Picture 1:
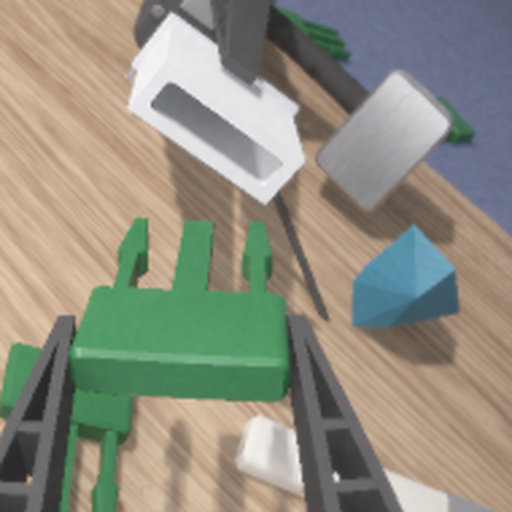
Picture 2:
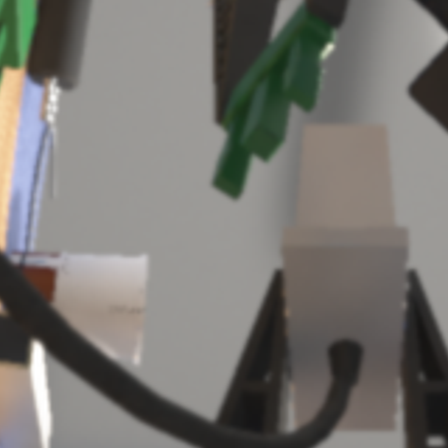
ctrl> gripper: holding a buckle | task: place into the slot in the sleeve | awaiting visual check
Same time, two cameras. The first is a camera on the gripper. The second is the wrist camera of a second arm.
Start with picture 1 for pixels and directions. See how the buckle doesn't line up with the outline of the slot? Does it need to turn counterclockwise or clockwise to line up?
clockwise

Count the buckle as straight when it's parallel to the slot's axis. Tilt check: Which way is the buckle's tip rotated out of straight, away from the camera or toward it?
The tip is rotated 3° away from the camera.

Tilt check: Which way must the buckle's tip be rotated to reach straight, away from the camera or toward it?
The tip must be rotated 3° toward the camera.

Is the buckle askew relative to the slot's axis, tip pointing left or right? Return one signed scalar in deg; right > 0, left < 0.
3

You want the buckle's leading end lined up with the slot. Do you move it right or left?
Right

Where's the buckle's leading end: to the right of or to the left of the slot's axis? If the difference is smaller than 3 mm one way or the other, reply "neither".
Left

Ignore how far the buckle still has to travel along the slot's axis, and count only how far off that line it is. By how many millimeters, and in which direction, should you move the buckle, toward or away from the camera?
17.7 mm toward the camera

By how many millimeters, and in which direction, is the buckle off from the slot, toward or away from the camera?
17.7 mm away from the camera
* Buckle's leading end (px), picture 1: (199, 232)
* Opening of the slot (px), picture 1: (218, 135)
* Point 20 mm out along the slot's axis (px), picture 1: (219, 175)
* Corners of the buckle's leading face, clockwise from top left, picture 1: (134, 217), (265, 221), (263, 247), (135, 243)
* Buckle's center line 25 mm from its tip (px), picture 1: (190, 295)
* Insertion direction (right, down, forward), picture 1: [0.04, -0.42, 0.90]
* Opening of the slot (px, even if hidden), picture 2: (345, 215)
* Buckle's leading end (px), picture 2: (262, 145)
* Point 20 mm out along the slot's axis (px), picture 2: (345, 157)
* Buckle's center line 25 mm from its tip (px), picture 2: (273, 94)
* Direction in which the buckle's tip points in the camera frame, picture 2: [-0.01, 0.41, -0.91]
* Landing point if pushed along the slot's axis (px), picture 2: (255, 182)
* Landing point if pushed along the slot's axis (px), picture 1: (199, 204)
